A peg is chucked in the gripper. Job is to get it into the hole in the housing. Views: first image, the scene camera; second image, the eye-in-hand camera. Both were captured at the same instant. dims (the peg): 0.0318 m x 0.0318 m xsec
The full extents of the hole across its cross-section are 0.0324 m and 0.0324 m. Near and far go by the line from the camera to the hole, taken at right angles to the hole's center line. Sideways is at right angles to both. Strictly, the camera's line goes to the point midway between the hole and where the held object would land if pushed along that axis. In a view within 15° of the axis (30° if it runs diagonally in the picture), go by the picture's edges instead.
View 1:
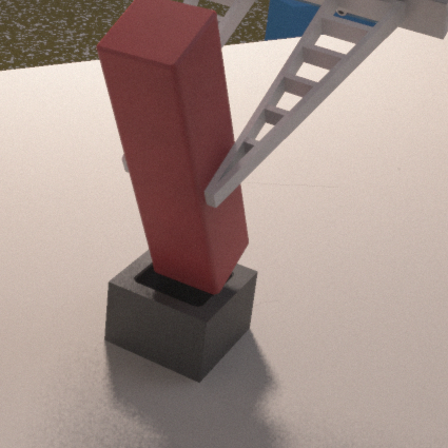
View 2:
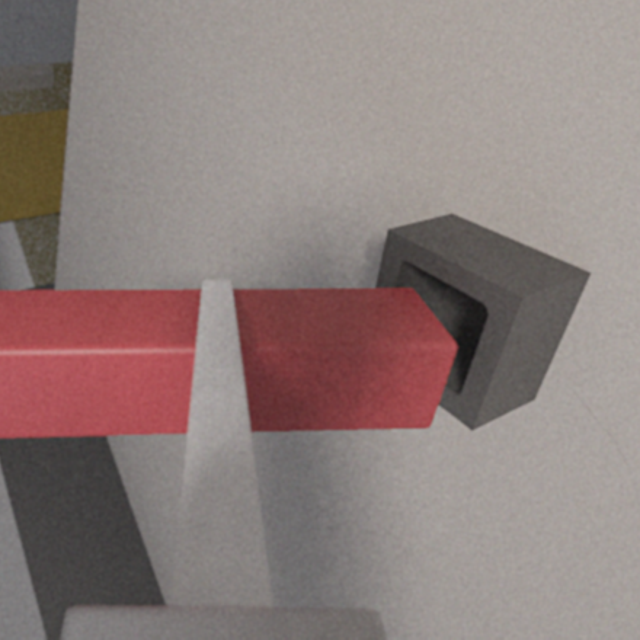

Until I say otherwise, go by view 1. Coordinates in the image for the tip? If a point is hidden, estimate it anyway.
[202, 256]

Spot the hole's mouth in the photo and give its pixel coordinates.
[184, 276]

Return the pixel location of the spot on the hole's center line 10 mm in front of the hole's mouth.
[186, 256]

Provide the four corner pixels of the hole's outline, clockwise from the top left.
[132, 279], [170, 248], [234, 272], [199, 307]

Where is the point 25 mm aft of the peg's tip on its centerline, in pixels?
[194, 220]

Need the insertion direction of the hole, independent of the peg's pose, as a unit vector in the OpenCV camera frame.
[-0.07, 0.91, 0.41]

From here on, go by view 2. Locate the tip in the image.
[422, 355]

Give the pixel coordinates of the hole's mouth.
[428, 326]

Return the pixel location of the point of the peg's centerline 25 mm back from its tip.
[341, 357]

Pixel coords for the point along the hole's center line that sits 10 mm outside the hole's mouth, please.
[405, 335]

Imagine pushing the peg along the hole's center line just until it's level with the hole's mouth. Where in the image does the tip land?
[441, 348]

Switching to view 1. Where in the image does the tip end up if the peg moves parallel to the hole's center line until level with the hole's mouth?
[200, 273]

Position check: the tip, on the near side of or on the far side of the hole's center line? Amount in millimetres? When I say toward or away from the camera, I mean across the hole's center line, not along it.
4 mm to the far side

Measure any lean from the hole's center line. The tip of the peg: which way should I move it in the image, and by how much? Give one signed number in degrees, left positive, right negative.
11°

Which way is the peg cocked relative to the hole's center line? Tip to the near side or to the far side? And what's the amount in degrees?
22° to the far side

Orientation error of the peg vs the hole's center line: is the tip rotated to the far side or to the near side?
Far side
